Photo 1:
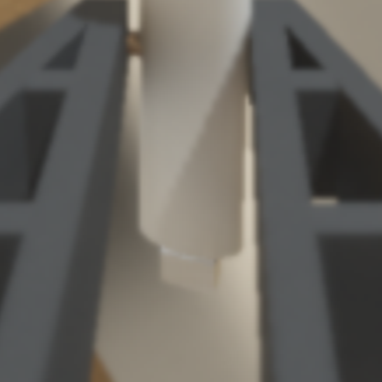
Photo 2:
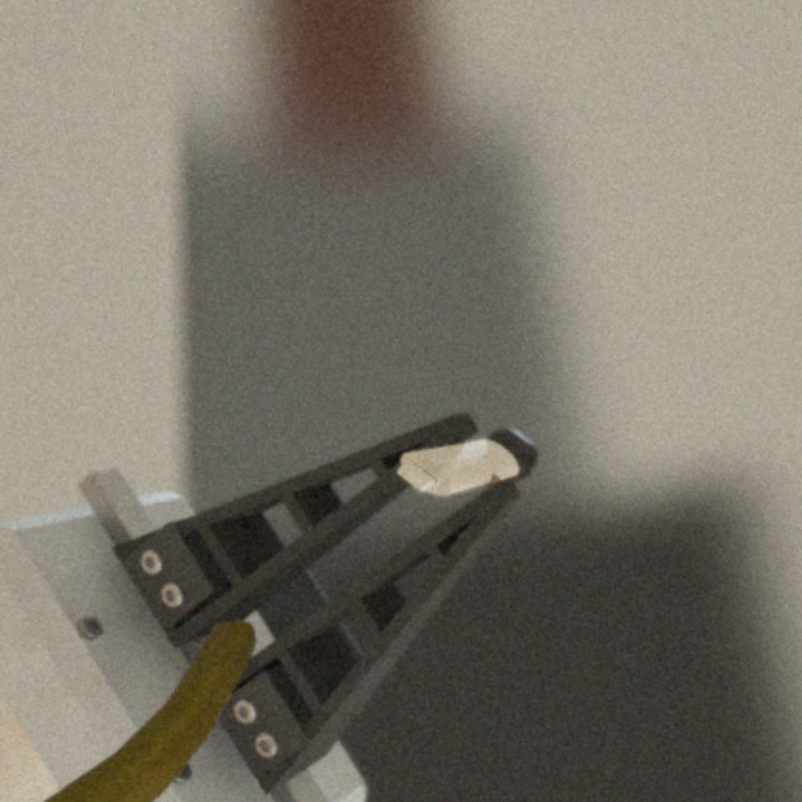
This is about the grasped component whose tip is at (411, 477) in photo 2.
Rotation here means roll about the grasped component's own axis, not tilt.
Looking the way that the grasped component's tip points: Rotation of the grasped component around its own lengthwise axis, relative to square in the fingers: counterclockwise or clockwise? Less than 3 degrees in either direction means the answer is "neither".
clockwise

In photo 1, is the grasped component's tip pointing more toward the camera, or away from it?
away

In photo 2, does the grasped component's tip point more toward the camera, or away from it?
toward
